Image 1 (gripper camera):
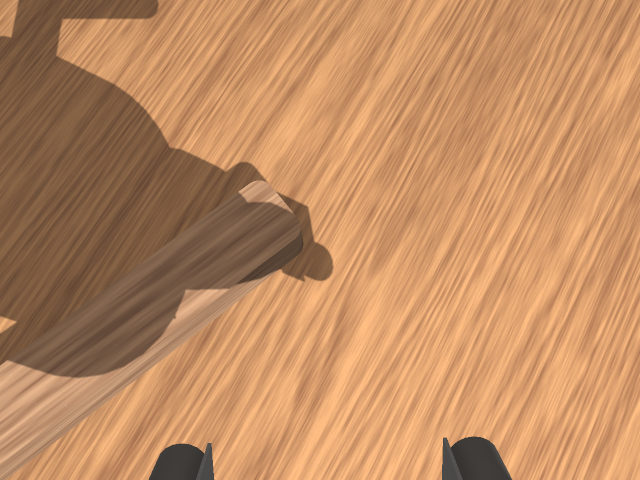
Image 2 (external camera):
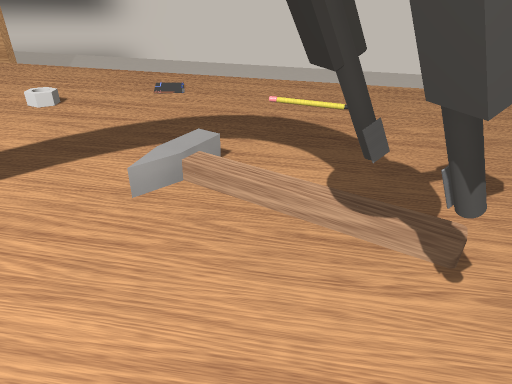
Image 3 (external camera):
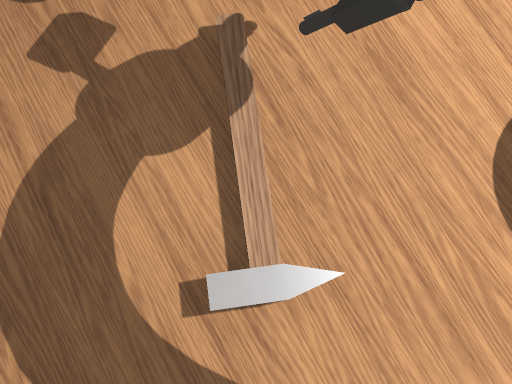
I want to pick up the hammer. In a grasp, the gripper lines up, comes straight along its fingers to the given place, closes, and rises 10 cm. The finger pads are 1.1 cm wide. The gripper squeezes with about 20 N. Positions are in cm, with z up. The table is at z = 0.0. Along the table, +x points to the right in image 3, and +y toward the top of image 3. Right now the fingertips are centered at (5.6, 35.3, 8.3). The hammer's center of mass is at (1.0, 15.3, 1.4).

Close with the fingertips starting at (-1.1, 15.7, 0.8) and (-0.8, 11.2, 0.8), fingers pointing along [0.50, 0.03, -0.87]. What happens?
It's held firmly, and lifts cleanly.
